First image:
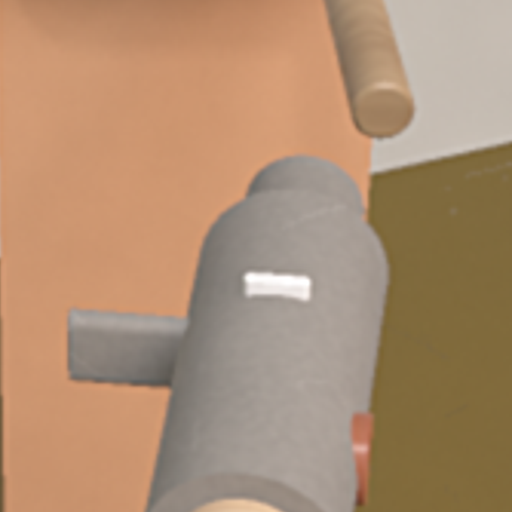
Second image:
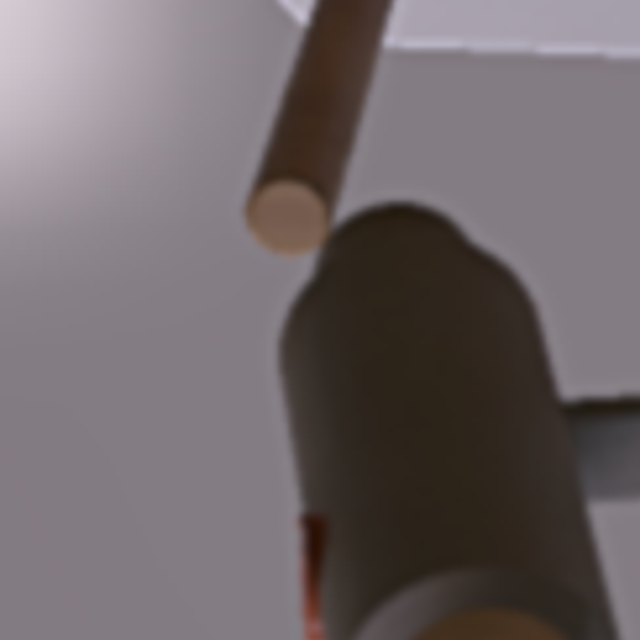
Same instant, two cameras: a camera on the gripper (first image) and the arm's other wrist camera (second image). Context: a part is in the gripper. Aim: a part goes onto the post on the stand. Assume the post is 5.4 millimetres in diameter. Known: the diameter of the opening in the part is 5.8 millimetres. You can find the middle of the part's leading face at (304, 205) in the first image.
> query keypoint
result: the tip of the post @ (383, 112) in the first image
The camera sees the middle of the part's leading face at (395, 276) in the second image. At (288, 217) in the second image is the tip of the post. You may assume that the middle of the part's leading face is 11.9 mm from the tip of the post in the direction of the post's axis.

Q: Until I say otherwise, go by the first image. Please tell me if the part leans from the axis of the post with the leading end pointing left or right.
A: right
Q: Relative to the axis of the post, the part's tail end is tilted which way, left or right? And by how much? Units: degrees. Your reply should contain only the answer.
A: 10° left
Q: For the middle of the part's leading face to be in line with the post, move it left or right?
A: right
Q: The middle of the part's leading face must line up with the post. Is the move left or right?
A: right
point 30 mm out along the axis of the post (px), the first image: (434, 304)
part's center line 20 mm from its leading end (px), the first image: (279, 344)
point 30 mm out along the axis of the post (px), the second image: (215, 456)
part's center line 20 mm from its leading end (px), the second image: (429, 441)
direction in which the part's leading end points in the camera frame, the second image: [-0.14, -0.43, 0.89]
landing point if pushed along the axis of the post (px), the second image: (415, 191)
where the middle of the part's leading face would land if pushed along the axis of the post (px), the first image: (290, 134)
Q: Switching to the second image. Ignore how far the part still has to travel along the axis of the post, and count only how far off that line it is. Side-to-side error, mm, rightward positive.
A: 7.0 mm
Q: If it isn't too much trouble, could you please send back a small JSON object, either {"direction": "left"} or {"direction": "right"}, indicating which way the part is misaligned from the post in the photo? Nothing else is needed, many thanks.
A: {"direction": "right"}
